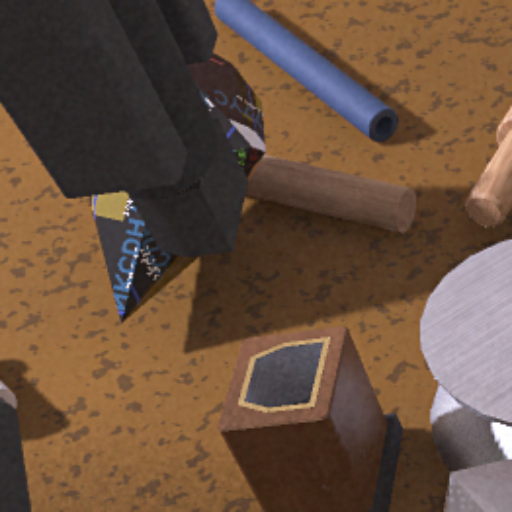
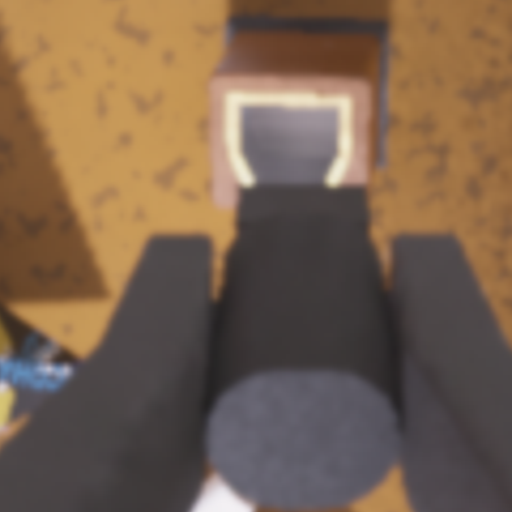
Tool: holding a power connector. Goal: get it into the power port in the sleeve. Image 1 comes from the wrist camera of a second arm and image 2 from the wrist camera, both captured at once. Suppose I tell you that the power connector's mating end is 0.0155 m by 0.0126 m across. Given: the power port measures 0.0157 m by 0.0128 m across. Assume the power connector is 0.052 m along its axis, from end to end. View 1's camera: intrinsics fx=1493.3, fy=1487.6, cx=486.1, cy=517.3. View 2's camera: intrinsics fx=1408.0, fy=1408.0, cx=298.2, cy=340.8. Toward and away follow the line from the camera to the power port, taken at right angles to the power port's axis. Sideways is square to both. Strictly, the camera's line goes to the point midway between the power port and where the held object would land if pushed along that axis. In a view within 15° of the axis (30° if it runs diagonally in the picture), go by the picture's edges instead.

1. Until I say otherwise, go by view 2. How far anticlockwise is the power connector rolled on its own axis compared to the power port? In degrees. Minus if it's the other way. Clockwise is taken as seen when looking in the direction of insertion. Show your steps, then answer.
Across its tip, its midline runs from (238, 232) to (365, 232)
Matched to the power port, that would run from (238, 232) to (365, 232)
So it's rolled about 0°
Final answer: 0

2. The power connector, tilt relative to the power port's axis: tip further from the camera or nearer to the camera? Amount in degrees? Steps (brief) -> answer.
If it were straight, the power connector would be seen about 23° from end-on
It's seen about 21° from end-on
Its rear end leans 23 - 21 = 2° nearer to the camera, so its tip points further from the camera
Final answer: 2° further

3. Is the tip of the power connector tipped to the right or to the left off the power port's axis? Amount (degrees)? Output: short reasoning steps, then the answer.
Tip at (302, 232)
50 mm back along its center line: (303, 429)
If it were straight, that would be at (243, 437)
The difference has a component of 53.7 px to the right
At about 11.08 px/mm, that's 53.7 / 11.08 = 4.8 mm
Its rear end leans asin(4.8 / 50) = 6° that way, so its tip points to the left
Final answer: 6° left

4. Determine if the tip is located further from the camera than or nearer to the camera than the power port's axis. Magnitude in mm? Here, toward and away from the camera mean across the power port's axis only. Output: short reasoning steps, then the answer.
View 2: tip at (302, 232), power port at (289, 145)
View 1: tip at (203, 221), power port at (283, 376)
Let g be the gap along the axis, d the offset away from view 2's camera, and s the offset to the right in view 2
s ≈ 5.3 mm
In view 2 it looks 9.3 mm out along the axis: 0.33 g + 0.94 d - 0.04 s = 9.3
In view 1 it looks 27.0 mm out along the axis: 0.78 g + 0.44 d - 0.45 s = 27.0
Solving: g = 39.9 mm, d = -3.9 mm
Final answer: 3.9 mm nearer
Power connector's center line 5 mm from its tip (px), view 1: (191, 198)
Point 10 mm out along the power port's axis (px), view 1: (263, 335)
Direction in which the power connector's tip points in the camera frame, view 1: [0.23, 0.56, 0.80]
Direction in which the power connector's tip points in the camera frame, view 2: [0.00, -0.42, 0.91]
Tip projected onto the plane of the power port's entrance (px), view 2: (330, 132)
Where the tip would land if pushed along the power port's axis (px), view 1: (289, 399)

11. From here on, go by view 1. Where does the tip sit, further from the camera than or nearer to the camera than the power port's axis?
Nearer
